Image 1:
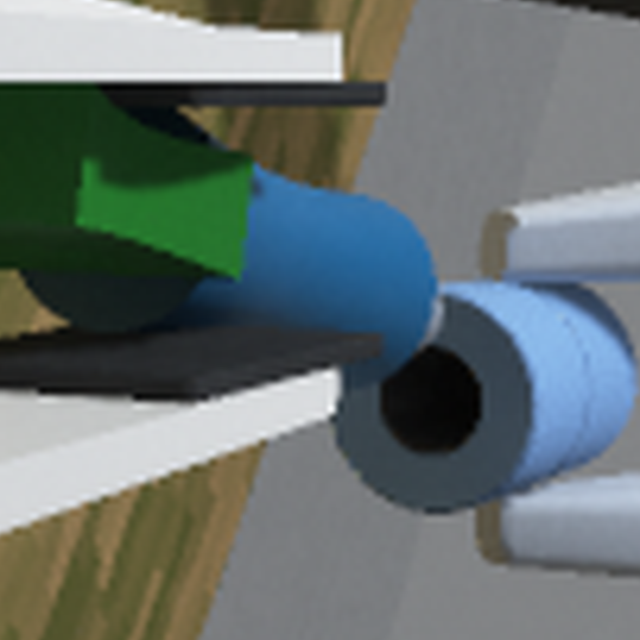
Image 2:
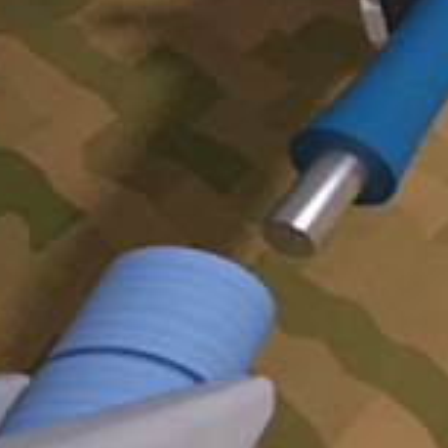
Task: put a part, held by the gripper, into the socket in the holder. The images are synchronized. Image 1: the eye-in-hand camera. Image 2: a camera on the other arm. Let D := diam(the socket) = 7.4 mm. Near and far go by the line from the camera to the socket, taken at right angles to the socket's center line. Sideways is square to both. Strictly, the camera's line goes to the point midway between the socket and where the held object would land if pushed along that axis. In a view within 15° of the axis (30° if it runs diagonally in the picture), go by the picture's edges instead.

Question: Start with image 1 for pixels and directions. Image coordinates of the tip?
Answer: x=400, y=312
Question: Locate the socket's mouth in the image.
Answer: x=430, y=400
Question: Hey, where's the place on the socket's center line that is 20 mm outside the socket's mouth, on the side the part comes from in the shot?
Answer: x=321, y=428
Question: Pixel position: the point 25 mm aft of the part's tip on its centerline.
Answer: x=253, y=260
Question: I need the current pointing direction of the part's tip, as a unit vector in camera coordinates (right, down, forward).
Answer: [0.36, 0.21, 0.91]
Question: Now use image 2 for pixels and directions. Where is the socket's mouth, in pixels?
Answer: x=192, y=294
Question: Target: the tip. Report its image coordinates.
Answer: x=287, y=239
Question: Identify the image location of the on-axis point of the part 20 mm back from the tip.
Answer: x=383, y=114
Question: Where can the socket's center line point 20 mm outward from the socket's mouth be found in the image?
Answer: x=274, y=154
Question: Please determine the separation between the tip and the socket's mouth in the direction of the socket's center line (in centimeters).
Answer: 0.71
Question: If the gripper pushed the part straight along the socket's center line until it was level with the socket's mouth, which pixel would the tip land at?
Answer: x=259, y=293
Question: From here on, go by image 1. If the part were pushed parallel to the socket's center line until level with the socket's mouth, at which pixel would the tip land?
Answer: x=436, y=306
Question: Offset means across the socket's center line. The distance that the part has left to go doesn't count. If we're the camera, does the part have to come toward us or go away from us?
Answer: away from us
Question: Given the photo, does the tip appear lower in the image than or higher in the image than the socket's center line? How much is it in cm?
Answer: 0.66 cm higher
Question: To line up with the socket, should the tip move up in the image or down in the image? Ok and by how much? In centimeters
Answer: 0.66 cm down
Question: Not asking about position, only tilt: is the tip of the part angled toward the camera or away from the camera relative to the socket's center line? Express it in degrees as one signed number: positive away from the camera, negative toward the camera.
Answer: 2.6
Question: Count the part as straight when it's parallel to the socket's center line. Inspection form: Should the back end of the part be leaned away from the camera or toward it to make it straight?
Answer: The back end should be leaned 2.6° away from the camera.
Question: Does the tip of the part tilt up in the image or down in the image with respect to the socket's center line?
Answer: Down
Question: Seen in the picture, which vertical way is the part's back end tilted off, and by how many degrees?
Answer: Up, 10.2°
